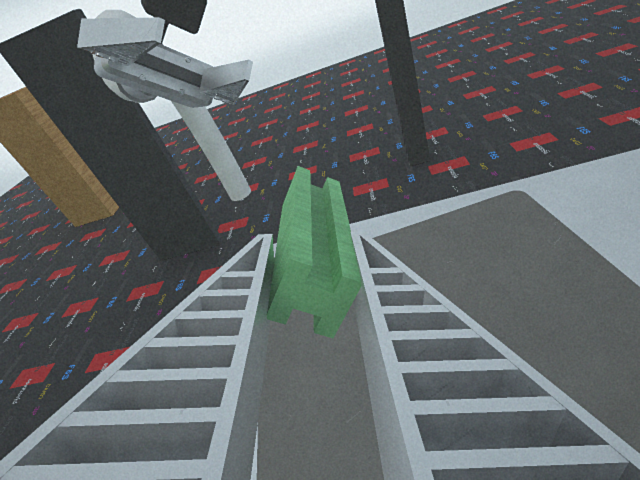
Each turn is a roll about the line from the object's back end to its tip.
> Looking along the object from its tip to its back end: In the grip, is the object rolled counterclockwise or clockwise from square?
counterclockwise
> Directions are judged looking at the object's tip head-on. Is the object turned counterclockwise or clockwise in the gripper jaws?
counterclockwise
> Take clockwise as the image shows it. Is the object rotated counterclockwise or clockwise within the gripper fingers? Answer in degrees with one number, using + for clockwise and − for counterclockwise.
+23
